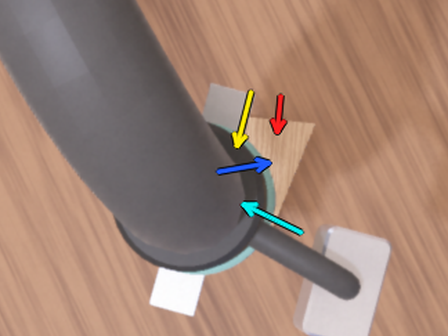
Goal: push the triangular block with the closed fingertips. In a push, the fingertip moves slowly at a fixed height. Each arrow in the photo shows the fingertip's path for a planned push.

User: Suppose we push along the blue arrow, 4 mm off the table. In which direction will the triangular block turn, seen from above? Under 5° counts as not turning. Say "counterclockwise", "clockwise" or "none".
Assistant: none
